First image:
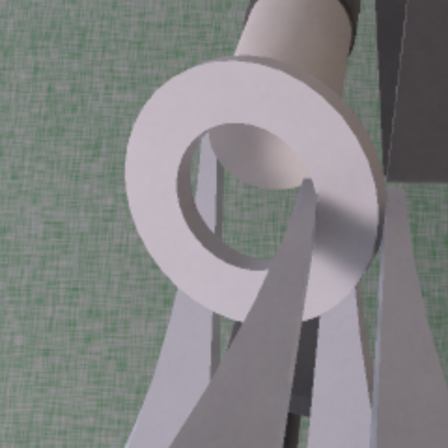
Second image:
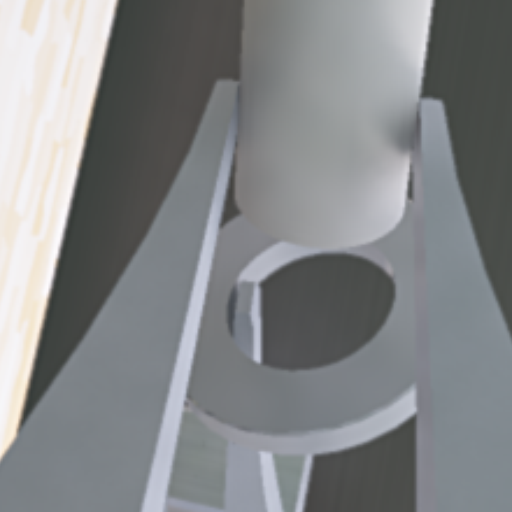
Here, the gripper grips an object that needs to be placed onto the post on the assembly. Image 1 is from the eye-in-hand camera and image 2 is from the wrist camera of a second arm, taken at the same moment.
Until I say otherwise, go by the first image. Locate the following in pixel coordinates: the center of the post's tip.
[271, 135]
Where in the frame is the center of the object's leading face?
[257, 188]
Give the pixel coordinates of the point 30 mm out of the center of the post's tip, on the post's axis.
[241, 247]
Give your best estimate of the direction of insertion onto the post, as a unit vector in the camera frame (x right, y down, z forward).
[0.11, -0.50, 0.86]
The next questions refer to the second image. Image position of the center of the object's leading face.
[310, 297]
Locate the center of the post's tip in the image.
[319, 195]
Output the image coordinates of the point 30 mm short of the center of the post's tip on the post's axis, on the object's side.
[302, 381]
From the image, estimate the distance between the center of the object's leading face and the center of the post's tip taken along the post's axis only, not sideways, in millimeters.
15.8 mm
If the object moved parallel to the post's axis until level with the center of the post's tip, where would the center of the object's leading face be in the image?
[319, 194]
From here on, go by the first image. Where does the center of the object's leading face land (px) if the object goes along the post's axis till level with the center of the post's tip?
[271, 135]
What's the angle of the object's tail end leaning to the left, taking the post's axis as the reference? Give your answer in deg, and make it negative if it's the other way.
19
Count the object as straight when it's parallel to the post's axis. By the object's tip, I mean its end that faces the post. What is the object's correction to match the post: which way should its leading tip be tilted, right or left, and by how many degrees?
Left, 19 degrees
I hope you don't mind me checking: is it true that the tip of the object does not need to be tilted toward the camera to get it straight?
No
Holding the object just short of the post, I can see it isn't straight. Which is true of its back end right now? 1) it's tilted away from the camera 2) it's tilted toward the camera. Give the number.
2
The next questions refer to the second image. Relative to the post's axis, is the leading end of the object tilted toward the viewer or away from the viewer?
Toward
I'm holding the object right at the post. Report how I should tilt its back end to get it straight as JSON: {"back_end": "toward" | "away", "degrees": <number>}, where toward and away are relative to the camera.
{"back_end": "toward", "degrees": 11}
